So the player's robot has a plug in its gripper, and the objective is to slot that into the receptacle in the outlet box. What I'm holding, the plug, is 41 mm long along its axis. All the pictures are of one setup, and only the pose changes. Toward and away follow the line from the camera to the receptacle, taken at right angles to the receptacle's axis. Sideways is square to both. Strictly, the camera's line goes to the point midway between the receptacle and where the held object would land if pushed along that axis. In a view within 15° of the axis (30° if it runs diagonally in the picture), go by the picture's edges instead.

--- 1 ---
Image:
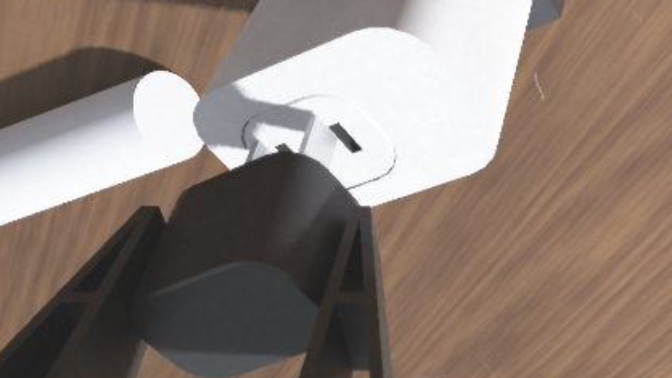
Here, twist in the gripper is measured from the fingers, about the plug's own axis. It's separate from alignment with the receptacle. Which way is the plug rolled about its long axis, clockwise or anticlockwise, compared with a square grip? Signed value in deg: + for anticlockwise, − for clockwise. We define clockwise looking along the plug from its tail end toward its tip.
27
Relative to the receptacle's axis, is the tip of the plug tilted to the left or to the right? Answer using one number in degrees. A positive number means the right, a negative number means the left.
-4
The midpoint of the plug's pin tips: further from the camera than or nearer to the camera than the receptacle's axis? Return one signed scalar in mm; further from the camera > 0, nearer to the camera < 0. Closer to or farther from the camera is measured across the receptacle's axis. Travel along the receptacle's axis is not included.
-1.2
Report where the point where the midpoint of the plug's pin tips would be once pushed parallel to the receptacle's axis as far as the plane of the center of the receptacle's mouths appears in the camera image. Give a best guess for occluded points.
(297,134)
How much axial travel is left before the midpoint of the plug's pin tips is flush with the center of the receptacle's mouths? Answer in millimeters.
1.3 mm

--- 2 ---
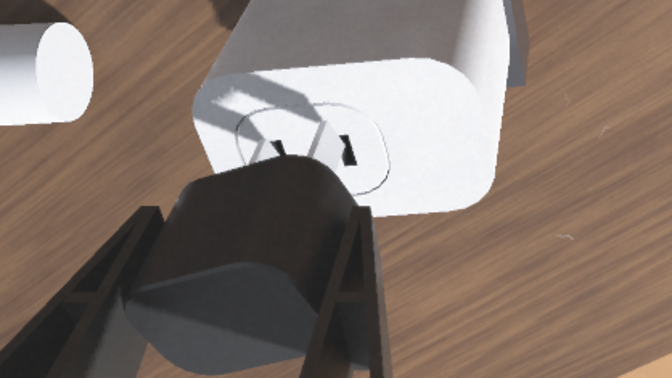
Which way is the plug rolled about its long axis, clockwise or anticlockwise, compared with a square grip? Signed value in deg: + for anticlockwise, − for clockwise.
21
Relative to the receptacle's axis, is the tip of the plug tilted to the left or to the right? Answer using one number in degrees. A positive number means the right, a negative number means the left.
1
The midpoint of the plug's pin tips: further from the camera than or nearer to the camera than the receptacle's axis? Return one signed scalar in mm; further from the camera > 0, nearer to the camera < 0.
-4.8
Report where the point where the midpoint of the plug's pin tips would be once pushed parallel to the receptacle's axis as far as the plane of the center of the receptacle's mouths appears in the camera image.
(307,130)
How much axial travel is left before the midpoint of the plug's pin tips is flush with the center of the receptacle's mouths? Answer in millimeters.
3.3 mm

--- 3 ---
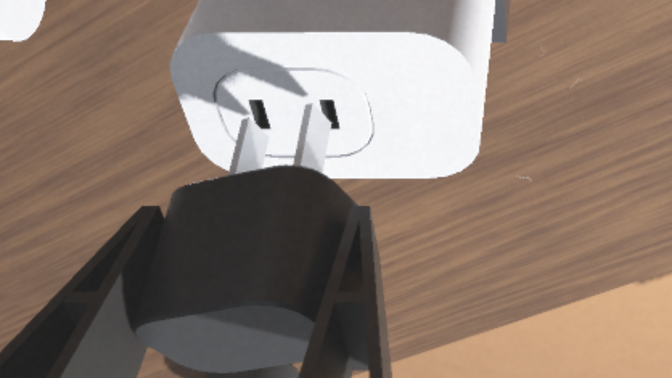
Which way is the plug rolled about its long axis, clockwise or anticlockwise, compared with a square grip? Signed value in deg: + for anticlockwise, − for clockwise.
19
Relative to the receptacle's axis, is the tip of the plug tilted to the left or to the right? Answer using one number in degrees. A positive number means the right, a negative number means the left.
-5
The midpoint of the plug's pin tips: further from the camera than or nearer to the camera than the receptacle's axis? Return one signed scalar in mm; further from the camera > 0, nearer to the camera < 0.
-2.2
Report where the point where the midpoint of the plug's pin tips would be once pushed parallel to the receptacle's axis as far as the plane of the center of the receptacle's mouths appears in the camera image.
(292,104)
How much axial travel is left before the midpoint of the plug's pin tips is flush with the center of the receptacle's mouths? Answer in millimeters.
3.8 mm

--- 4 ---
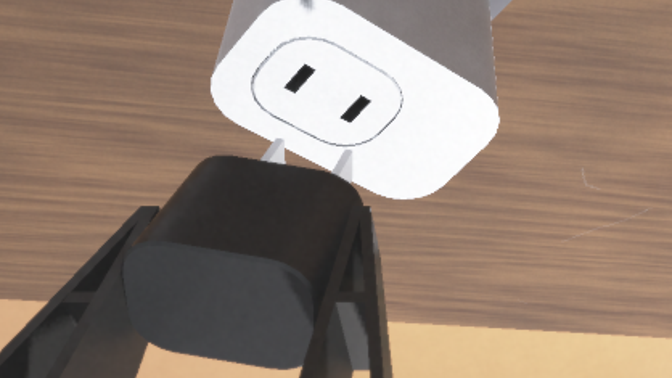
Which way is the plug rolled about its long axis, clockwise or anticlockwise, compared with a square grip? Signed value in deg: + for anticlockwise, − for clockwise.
-7
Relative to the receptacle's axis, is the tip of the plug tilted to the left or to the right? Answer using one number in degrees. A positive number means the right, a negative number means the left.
15
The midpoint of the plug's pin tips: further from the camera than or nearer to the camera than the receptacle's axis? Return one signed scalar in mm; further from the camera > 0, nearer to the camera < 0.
1.4
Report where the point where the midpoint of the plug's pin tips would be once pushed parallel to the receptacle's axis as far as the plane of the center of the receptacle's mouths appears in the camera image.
(323,99)
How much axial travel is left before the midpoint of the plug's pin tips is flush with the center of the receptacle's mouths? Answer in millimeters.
16.7 mm

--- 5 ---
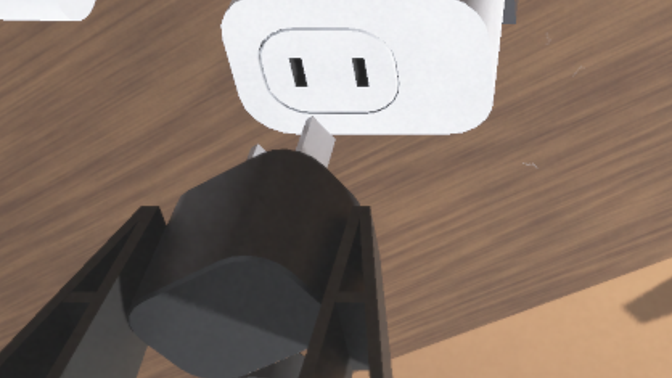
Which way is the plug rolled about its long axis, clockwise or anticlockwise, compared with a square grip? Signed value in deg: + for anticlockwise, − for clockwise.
30
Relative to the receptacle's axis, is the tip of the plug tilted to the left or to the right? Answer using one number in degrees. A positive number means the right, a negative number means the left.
0
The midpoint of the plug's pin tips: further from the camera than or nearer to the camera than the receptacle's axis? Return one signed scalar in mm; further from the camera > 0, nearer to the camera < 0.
-3.6
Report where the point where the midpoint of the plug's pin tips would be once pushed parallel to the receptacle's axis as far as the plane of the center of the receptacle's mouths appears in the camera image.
(323,56)
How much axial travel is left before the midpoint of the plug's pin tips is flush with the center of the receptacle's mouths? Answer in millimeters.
25.7 mm

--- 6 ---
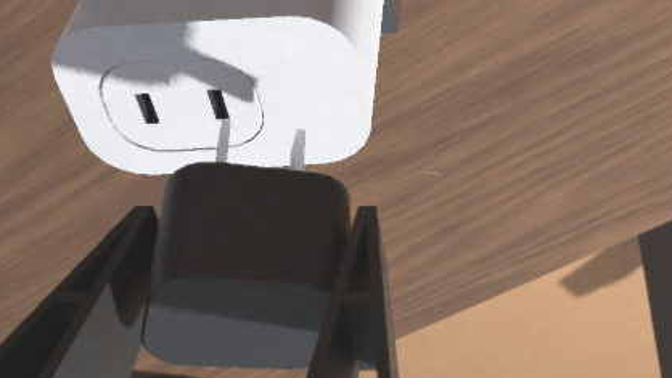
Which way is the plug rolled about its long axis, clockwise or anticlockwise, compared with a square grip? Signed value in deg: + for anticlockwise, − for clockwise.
-21
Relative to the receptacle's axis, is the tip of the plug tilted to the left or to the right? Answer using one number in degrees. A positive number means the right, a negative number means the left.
-6
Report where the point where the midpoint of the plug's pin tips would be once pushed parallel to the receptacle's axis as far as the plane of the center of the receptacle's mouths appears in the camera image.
(268,105)
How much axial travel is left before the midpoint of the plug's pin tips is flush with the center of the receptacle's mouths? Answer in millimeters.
8.2 mm

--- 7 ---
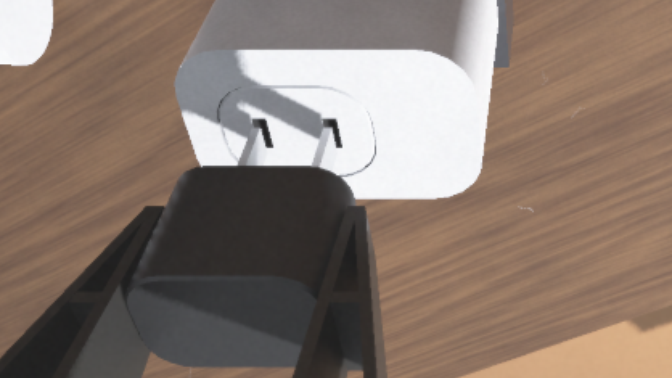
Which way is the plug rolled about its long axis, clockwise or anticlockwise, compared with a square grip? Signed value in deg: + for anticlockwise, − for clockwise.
0
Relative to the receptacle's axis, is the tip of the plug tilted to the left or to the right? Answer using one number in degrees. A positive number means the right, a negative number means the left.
0
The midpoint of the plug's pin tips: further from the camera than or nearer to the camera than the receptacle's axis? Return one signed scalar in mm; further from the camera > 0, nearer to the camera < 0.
0.0
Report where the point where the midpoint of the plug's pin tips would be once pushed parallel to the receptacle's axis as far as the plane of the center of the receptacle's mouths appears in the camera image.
(297,133)
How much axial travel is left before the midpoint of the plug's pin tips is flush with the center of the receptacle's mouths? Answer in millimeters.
1.7 mm

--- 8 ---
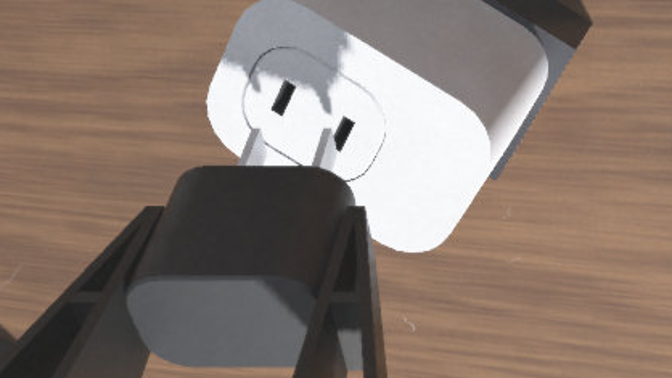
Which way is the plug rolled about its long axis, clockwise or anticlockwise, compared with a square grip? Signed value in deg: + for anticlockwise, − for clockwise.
0
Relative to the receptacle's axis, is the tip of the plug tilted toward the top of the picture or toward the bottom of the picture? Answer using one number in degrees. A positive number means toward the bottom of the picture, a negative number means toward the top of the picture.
-20
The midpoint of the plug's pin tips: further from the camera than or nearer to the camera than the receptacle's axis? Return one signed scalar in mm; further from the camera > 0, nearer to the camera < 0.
1.5
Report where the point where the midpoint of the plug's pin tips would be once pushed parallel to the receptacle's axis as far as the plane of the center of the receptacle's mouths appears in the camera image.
(312,125)
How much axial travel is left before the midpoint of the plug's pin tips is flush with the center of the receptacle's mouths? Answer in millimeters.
6.5 mm
